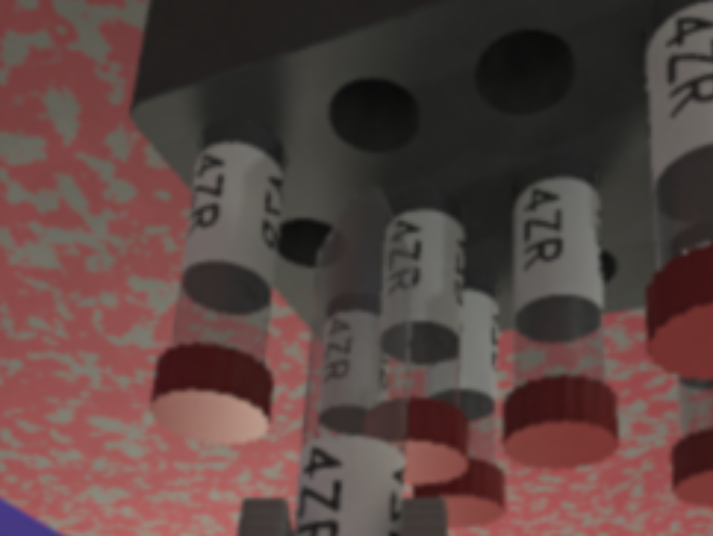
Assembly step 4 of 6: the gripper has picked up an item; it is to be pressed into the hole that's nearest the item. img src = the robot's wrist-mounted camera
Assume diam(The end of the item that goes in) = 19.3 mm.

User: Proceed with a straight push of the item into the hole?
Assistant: Yes. It's lined up and straight, so push it straight in.
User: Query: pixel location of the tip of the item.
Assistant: (370, 192)
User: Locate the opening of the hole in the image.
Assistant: (374, 117)
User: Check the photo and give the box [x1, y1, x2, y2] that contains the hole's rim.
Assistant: [328, 77, 421, 152]
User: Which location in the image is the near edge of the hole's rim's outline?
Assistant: (377, 77)
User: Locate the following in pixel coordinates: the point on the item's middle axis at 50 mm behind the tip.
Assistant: (355, 411)
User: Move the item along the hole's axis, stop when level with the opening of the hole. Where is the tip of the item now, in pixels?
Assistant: (375, 116)
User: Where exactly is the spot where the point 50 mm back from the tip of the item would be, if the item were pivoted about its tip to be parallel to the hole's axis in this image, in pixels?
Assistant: (355, 410)
